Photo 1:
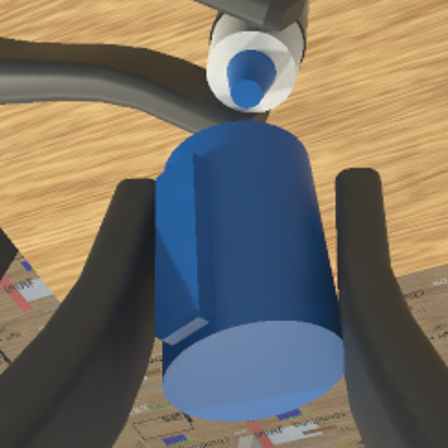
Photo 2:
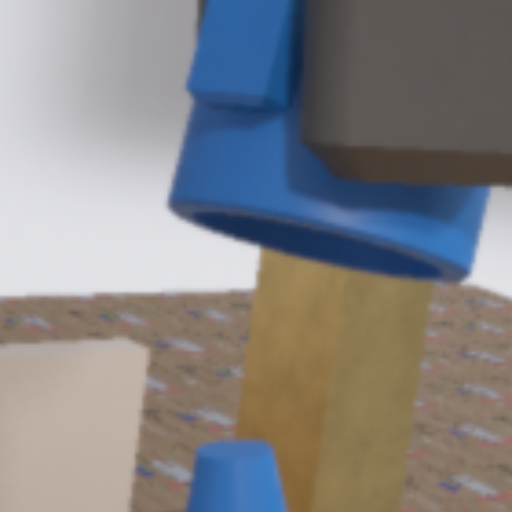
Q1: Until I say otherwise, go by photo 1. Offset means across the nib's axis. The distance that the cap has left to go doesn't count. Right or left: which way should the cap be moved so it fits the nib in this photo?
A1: left
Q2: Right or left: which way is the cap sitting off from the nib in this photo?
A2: right
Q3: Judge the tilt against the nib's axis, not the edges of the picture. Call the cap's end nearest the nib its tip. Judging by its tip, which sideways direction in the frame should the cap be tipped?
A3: Right
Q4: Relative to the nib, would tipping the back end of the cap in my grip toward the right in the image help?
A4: No
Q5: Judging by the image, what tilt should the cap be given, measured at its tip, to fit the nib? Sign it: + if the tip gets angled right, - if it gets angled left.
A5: 13°
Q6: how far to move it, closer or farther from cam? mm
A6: closer, 5.4 mm
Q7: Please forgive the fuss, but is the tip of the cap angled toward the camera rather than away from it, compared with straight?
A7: Yes
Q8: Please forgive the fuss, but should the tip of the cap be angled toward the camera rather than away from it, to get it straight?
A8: No
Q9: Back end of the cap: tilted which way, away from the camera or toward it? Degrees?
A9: Away from the camera, 15°
